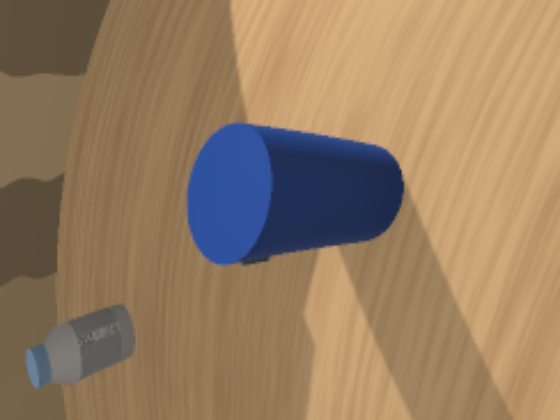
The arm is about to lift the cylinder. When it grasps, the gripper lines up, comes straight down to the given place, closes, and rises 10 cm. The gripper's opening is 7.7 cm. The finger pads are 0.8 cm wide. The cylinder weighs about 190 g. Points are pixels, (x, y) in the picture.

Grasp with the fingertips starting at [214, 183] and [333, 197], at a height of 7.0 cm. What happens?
It's held firmly, and lifts cleanly.
